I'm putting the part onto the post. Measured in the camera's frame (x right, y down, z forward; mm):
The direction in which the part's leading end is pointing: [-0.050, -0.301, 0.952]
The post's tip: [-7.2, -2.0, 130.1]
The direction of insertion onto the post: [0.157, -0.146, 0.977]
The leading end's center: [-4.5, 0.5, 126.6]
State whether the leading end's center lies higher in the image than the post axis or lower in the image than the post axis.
lower
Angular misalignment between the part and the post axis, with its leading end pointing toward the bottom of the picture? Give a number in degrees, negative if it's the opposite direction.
-9
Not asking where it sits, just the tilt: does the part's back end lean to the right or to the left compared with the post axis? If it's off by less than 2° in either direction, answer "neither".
right
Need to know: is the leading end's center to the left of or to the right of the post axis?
right
